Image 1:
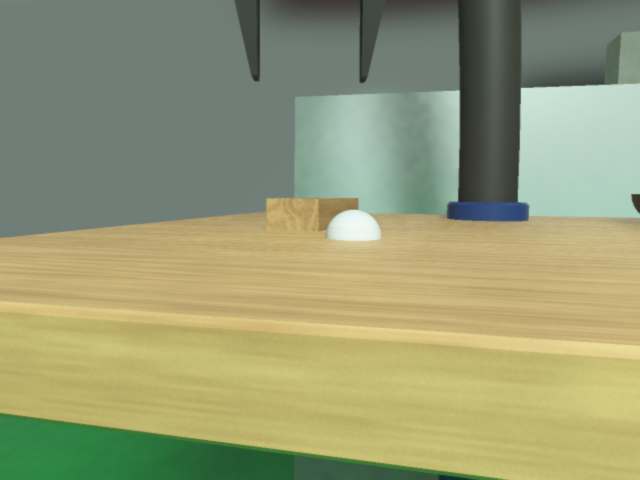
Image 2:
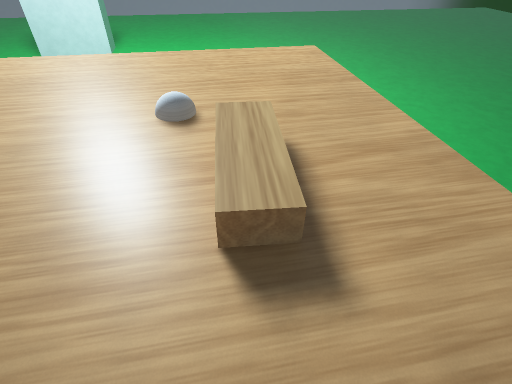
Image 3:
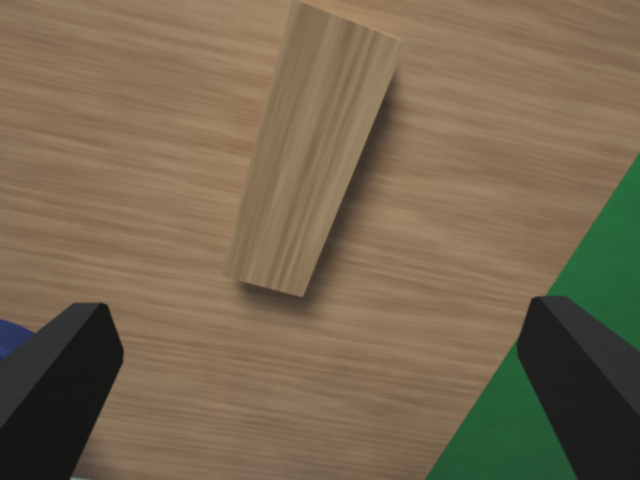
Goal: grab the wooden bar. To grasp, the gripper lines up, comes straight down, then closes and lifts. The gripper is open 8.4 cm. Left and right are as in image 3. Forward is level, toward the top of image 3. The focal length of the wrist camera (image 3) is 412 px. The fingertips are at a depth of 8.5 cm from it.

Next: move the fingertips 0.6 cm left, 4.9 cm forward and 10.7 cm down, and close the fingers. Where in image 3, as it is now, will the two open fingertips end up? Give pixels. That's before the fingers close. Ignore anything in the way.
[186, 21] and [416, 18]

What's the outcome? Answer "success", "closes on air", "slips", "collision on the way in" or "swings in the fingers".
success
